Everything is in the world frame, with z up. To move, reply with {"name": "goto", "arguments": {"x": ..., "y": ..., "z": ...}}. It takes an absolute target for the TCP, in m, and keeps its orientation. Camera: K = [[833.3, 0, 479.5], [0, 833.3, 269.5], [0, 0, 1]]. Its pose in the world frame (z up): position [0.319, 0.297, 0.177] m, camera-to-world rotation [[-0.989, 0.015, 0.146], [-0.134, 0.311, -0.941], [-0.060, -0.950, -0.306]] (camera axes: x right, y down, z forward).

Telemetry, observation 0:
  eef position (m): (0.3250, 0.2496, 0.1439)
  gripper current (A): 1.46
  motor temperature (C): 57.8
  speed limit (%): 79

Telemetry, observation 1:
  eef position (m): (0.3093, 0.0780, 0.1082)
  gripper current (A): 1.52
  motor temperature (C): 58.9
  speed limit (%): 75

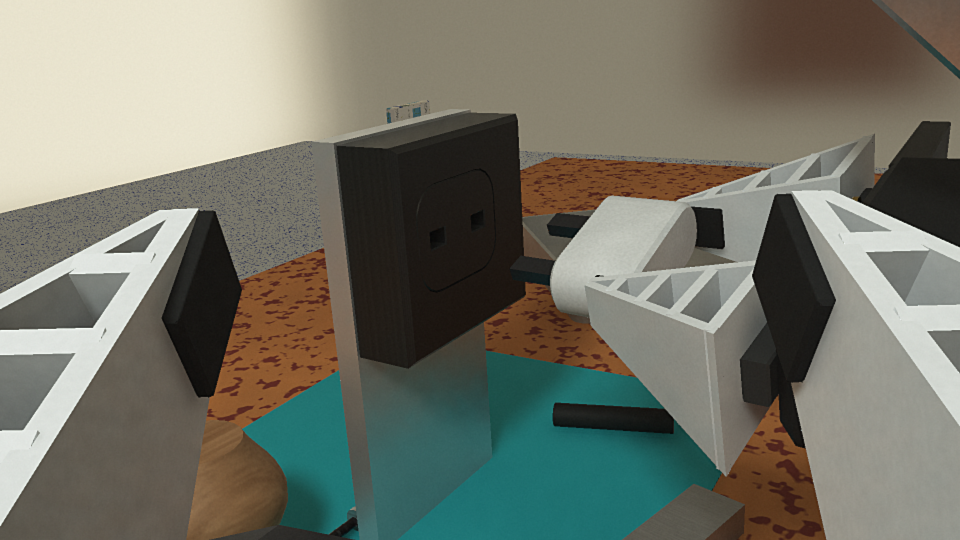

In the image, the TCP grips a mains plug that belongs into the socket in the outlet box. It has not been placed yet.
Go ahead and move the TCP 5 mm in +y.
{"name": "goto", "arguments": {"x": 0.3093, "y": 0.0830, "z": 0.1082}}
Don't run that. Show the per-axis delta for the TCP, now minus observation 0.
(-0.0157, -0.1716, -0.0357)
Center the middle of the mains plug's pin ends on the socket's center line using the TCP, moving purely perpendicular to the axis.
{"name": "goto", "arguments": {"x": 0.3082, "y": 0.0757, "z": 0.1096}}
